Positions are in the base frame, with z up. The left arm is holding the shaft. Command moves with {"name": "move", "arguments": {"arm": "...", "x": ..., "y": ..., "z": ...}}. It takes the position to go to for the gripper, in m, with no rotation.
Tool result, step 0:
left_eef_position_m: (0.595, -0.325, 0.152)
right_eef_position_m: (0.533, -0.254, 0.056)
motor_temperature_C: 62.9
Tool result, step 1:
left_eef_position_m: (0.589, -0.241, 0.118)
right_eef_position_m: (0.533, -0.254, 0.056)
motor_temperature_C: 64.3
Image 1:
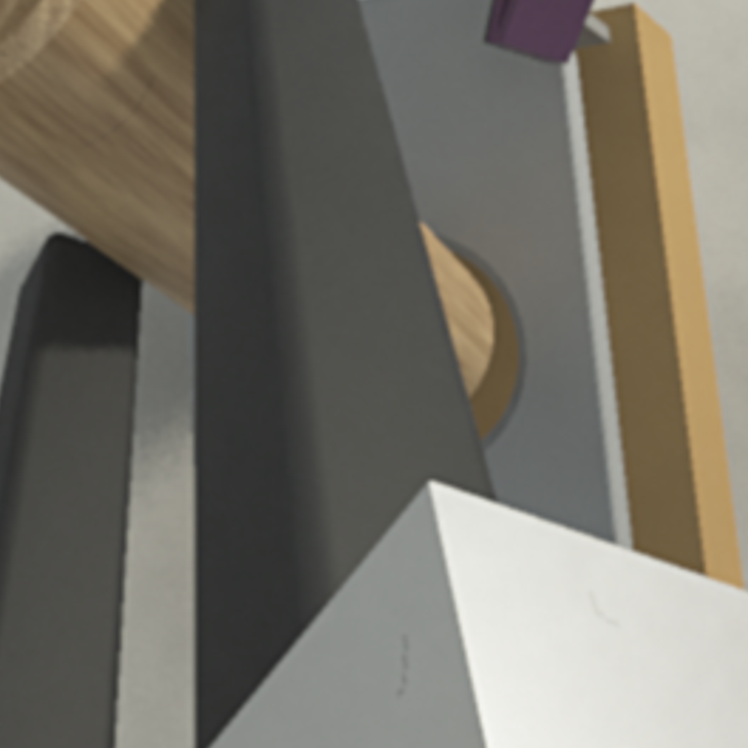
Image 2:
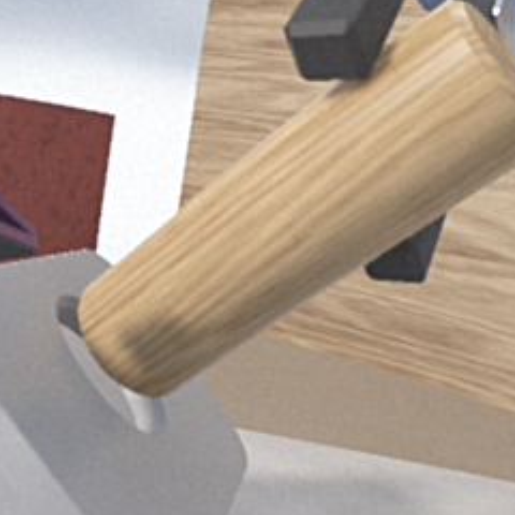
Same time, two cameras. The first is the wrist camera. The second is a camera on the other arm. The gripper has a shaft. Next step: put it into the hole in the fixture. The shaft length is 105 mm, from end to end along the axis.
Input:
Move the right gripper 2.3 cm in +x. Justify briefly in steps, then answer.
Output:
Now at (0.533, -0.254, 0.056)
Move by (0.023, 0.000, 0.000)
x: 0.533 + 0.023 = 0.556
y: -0.254 + 0.000 = -0.254
z: 0.056 + 0.000 = 0.056
Answer: {"name": "move", "arguments": {"arm": "right", "x": 0.556, "y": -0.254, "z": 0.056}}
